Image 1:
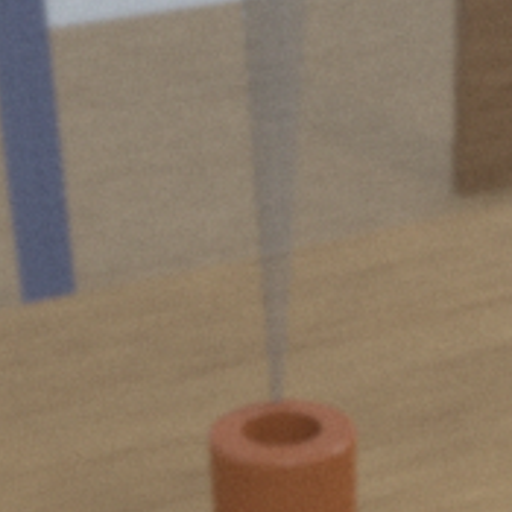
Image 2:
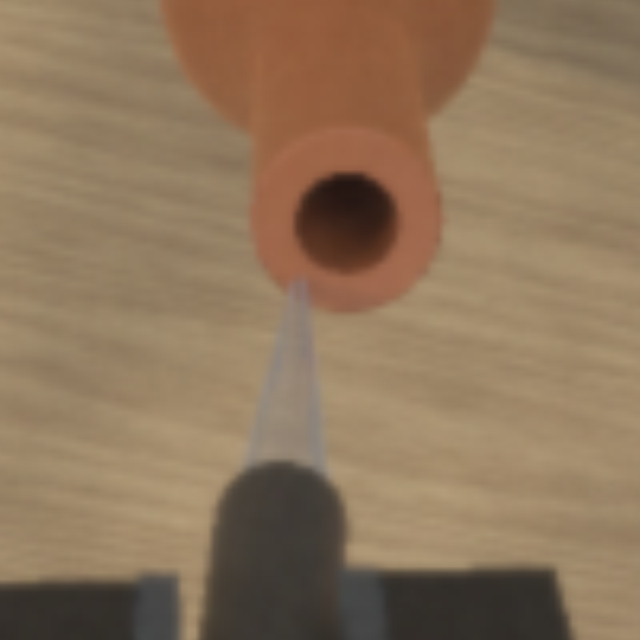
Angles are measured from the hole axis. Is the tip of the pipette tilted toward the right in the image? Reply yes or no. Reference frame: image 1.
no
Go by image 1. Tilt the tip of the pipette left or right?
Right
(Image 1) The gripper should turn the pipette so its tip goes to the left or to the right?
So the tip goes to the right.
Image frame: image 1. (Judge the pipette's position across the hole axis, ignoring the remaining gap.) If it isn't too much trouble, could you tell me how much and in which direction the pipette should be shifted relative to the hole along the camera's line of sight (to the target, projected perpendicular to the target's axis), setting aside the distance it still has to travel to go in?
6.1 mm toward the camera
